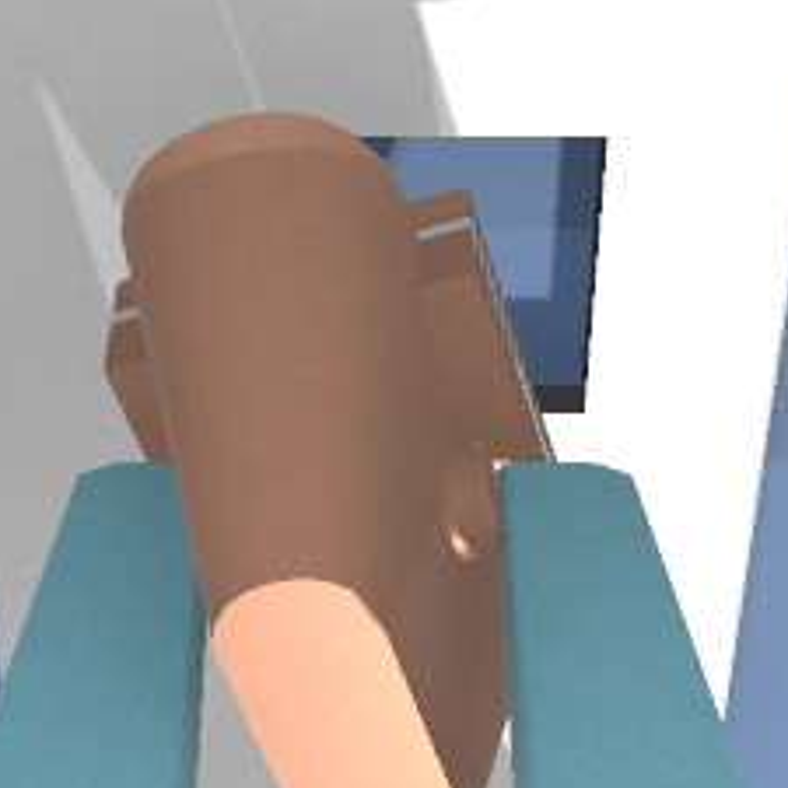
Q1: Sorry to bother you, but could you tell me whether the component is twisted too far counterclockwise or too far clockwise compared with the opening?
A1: Counterclockwise
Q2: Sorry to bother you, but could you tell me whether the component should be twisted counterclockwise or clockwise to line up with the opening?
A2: Clockwise
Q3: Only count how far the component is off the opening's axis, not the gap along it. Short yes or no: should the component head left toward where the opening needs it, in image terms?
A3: No
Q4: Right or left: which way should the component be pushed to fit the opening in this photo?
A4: It should be pushed to the right.
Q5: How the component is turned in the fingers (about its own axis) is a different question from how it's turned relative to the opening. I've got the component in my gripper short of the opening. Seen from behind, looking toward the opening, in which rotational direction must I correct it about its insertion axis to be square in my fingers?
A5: Clockwise
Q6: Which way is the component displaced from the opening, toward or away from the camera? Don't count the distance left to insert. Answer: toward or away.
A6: toward
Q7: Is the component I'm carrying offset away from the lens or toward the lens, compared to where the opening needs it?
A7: It's offset toward the lens.
